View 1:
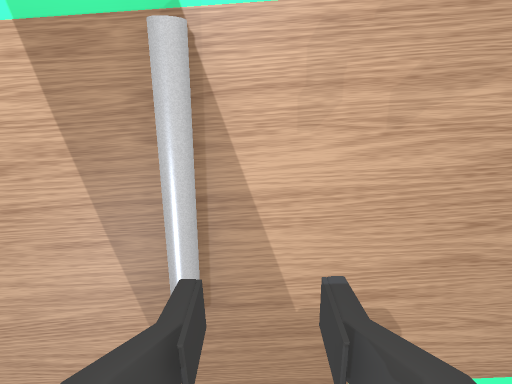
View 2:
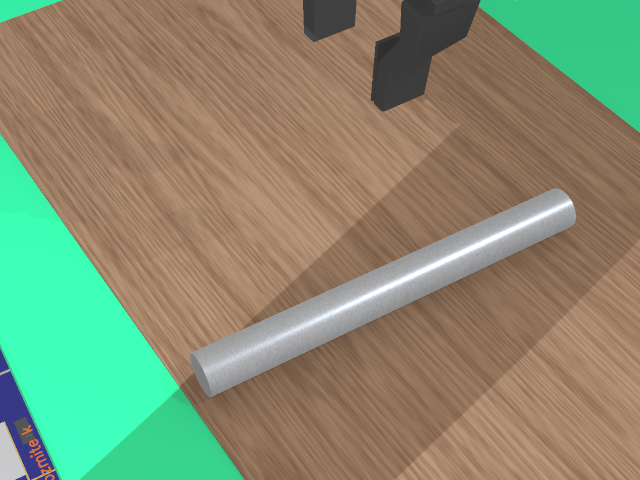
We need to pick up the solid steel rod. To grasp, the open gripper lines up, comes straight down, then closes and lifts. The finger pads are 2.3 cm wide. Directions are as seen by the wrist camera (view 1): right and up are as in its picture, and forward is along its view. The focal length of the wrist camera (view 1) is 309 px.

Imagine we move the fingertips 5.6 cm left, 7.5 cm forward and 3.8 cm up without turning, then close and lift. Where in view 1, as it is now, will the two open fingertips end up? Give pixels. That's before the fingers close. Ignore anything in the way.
(136, 201) and (208, 200)

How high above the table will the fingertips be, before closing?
2.5 cm

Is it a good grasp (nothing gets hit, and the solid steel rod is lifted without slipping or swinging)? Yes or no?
No

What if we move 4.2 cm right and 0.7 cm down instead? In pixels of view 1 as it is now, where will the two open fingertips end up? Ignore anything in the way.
(310, 321) and (426, 319)

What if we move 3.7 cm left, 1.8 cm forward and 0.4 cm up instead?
(129, 281) and (230, 279)

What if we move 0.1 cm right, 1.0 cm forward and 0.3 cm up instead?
(210, 289) and (317, 287)
